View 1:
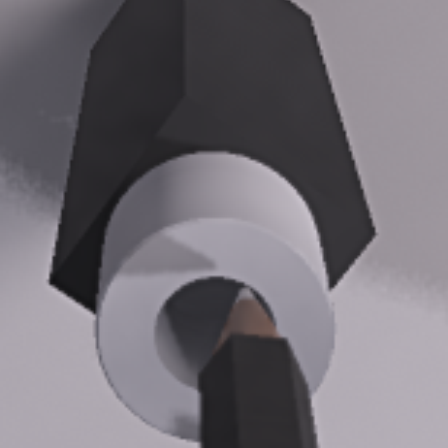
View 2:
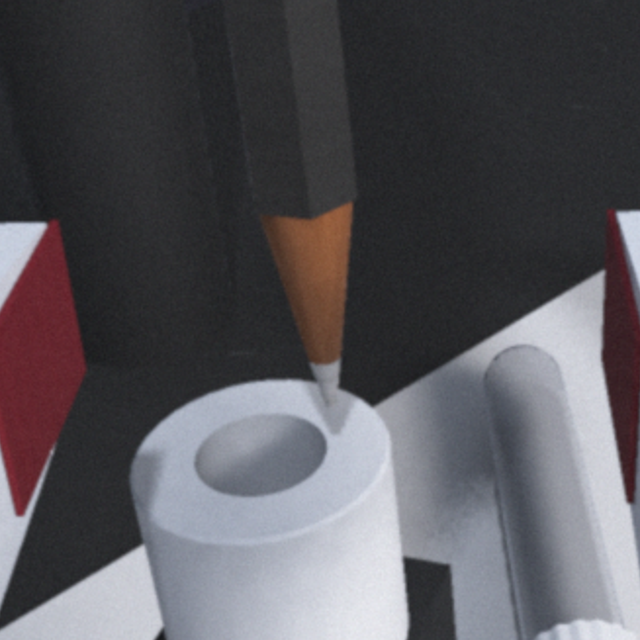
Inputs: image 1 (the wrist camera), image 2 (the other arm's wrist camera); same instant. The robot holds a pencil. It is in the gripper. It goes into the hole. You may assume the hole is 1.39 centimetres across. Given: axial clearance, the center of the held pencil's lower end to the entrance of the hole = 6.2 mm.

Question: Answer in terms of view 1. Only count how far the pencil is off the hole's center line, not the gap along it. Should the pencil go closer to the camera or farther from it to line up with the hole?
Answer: Farther
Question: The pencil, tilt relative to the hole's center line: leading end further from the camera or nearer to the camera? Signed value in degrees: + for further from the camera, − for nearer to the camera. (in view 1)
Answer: 0
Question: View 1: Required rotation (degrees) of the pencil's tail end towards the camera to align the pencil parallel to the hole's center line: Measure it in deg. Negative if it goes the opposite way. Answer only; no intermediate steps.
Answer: 0
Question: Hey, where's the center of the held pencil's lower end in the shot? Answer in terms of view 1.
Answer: [245, 291]
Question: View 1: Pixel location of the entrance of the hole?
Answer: [215, 335]
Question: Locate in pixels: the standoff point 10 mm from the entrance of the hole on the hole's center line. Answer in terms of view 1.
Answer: [217, 369]
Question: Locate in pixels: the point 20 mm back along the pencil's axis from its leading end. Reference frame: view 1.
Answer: [251, 363]
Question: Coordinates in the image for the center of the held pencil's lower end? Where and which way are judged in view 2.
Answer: [330, 405]
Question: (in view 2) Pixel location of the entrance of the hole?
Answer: [261, 453]
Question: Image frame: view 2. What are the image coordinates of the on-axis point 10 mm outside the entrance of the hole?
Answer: [248, 375]
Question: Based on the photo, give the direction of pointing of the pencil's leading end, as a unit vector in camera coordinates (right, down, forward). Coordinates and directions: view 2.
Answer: [0.05, 0.85, 0.53]
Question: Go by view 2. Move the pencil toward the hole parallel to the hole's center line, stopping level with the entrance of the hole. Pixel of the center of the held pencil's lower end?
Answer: [337, 453]
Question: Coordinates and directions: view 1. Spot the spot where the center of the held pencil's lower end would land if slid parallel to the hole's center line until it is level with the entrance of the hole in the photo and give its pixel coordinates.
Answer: [243, 272]
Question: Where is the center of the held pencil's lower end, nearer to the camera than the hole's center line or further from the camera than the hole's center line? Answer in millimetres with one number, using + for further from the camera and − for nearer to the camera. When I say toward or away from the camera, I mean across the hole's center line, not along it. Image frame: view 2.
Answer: -2.0
